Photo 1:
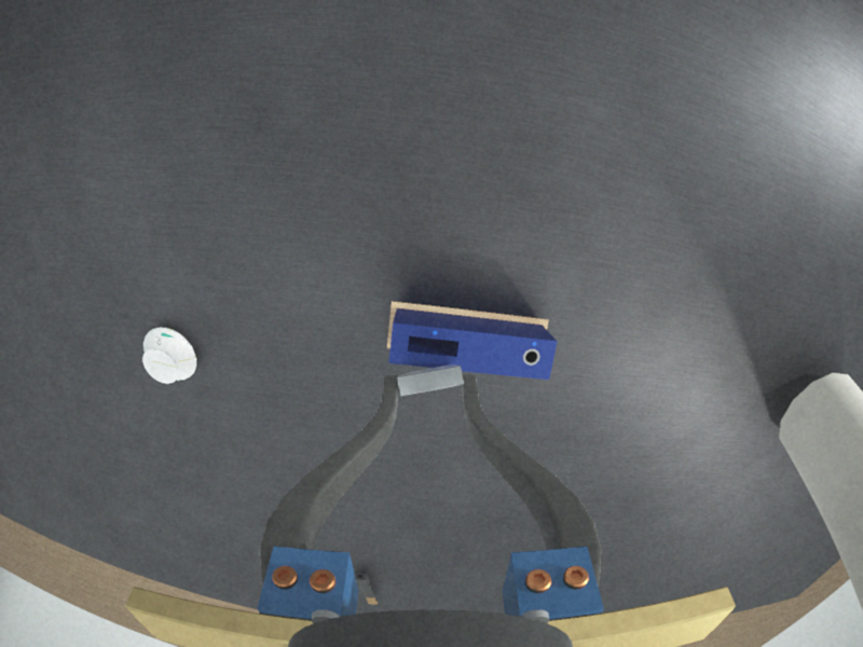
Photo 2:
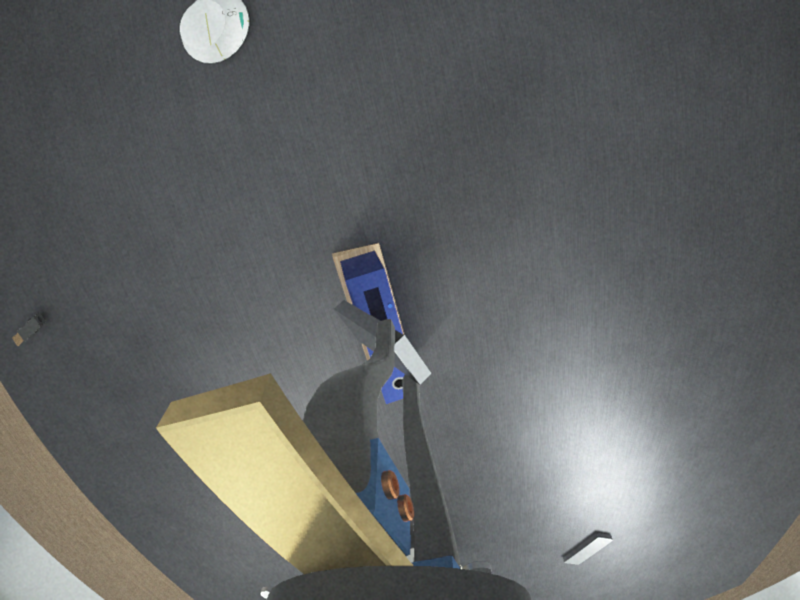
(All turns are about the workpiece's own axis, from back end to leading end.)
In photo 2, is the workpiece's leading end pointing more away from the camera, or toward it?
away

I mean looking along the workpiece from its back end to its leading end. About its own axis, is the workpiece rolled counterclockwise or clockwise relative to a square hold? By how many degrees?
10° counterclockwise

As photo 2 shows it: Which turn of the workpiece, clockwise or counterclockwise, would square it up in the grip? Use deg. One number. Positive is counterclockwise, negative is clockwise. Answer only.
-10

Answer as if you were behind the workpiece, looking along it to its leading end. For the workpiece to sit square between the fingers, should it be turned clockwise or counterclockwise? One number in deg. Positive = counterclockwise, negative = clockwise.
-10

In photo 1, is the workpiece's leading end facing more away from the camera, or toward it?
away
